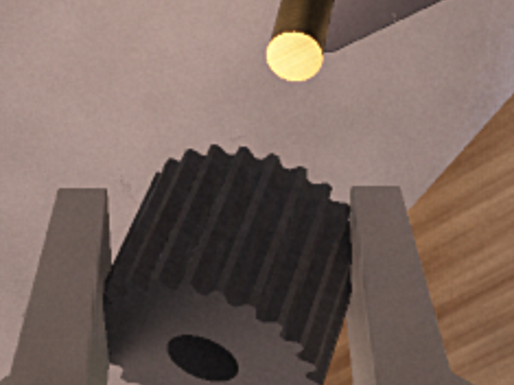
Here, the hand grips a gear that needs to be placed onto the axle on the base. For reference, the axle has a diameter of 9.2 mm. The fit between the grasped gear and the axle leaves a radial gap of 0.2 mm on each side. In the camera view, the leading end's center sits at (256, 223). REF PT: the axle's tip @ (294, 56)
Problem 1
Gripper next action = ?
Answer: Swing the gear's tail end 7° right and 16° toward the camera, pivoting on its leading end. Move the gear 1 mm toward the camera. Then slide it straight on.
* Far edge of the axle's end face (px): (289, 79)
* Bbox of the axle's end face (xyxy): [267, 32, 322, 80]
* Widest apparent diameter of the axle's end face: 56 px
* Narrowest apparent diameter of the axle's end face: 48 px
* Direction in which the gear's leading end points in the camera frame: [0.31, -0.67, 0.67]
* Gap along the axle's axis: 45 mm
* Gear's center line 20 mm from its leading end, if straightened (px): (233, 318)
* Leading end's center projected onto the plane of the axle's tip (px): (294, 61)
